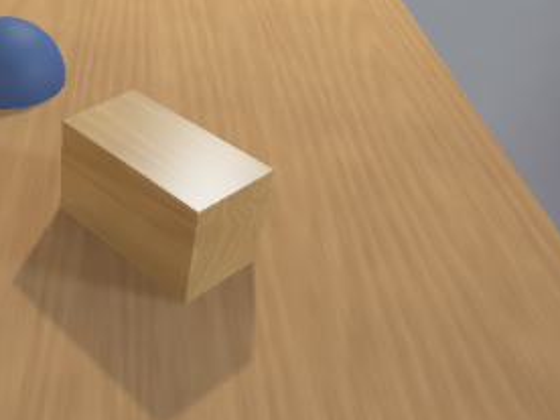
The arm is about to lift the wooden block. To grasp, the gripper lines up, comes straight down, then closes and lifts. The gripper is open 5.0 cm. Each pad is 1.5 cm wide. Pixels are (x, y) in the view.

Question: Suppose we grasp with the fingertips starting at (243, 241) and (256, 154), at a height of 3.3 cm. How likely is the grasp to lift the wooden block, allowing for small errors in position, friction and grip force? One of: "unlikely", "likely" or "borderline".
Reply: unlikely
